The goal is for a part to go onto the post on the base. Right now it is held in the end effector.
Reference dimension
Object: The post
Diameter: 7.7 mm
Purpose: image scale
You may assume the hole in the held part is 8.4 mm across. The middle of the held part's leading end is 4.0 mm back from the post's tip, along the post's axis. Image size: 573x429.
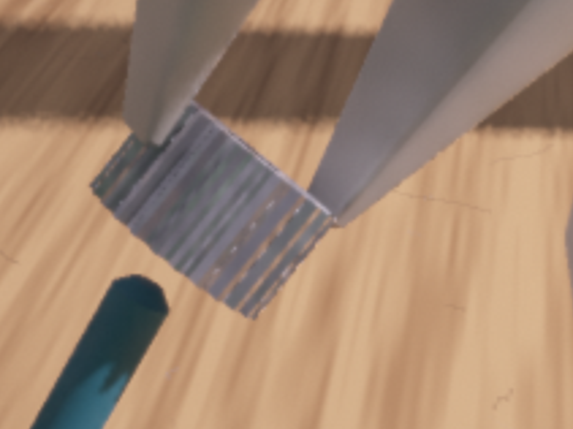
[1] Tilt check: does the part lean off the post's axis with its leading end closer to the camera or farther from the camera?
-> closer
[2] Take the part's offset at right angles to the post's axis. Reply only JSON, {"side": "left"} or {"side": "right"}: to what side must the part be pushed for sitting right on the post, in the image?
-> {"side": "left"}
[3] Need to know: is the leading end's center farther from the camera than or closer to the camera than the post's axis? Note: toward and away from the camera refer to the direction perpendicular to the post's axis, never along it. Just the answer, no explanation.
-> farther
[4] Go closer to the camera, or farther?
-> Closer.
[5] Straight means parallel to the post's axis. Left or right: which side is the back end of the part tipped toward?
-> Right
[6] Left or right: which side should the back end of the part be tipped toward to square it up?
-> Left
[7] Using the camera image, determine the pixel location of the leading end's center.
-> [173, 251]
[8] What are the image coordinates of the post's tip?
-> [148, 282]
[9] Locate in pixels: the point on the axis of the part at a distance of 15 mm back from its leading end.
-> [252, 154]
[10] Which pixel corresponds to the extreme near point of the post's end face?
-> [146, 286]
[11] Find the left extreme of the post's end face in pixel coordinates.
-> [133, 274]
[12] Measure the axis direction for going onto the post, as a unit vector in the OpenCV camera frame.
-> [-0.49, 0.86, 0.16]
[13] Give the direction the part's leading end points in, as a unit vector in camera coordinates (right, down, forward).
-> [-0.63, 0.77, 0.06]
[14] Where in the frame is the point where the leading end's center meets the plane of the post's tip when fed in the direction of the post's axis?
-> [157, 279]
